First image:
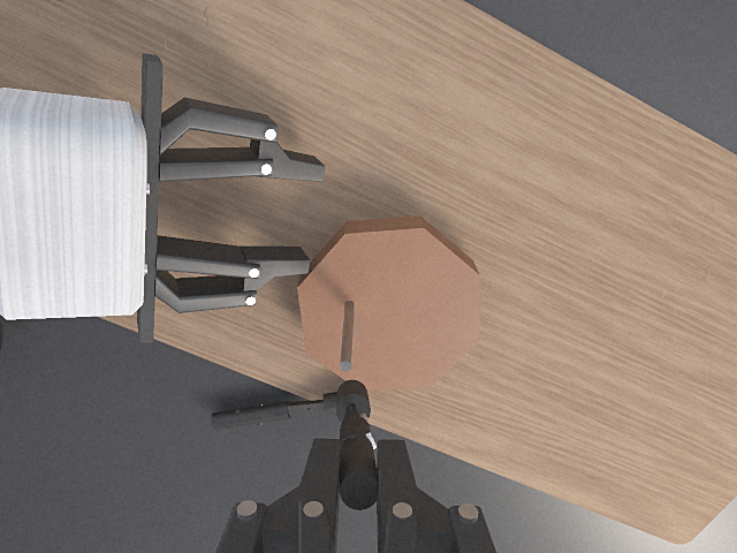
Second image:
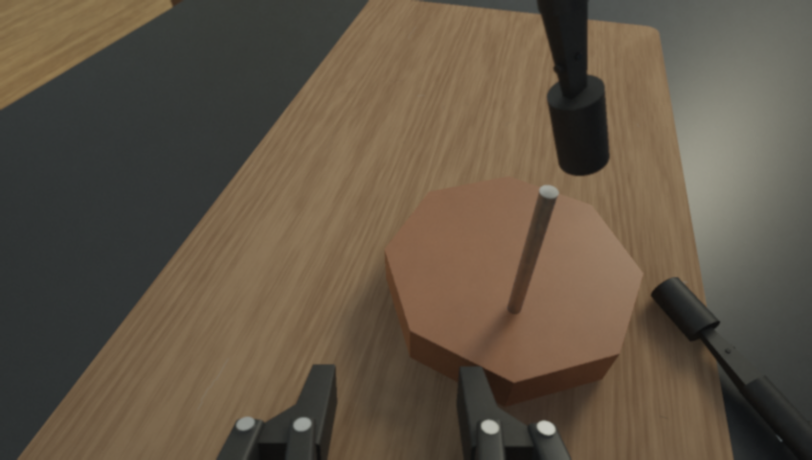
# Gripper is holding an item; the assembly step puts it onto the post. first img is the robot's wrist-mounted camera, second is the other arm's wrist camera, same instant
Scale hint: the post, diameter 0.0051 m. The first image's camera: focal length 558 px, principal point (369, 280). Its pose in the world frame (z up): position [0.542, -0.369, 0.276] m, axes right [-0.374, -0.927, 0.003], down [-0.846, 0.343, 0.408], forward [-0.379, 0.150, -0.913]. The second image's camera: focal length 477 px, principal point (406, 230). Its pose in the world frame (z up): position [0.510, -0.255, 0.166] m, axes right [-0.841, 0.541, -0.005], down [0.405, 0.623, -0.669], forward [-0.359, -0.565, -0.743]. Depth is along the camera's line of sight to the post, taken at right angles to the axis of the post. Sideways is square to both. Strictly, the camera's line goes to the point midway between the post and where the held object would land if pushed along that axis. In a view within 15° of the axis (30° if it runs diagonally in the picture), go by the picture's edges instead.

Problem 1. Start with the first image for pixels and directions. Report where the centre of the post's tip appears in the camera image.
(345, 366)
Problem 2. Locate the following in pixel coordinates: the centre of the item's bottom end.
(352, 394)
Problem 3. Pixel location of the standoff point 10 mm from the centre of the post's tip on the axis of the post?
(344, 379)
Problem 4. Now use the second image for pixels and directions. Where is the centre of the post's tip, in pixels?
(549, 191)
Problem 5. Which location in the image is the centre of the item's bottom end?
(583, 159)
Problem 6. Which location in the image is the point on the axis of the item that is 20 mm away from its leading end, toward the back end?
(575, 98)
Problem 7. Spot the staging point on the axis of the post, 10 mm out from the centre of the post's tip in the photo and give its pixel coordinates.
(557, 162)
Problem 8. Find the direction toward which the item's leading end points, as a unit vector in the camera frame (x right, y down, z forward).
[0.35, 0.61, 0.71]
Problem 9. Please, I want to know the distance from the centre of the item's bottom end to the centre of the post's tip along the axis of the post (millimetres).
7.4
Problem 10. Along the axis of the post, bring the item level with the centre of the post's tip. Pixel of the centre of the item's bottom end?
(576, 180)
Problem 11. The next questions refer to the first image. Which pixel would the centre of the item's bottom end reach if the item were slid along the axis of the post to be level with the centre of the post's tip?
(352, 384)
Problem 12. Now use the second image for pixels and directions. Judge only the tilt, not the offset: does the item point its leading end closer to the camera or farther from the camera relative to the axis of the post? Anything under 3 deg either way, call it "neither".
farther
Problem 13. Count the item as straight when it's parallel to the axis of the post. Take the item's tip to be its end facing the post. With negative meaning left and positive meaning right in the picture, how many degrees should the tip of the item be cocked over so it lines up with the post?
-18°
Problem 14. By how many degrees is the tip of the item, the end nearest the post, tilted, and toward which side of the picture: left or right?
18° to the right
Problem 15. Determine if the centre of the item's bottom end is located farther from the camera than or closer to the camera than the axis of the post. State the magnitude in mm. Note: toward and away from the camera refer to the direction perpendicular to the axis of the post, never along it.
7.4 mm farther
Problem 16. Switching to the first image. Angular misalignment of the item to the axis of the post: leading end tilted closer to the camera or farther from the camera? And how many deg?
20 deg farther
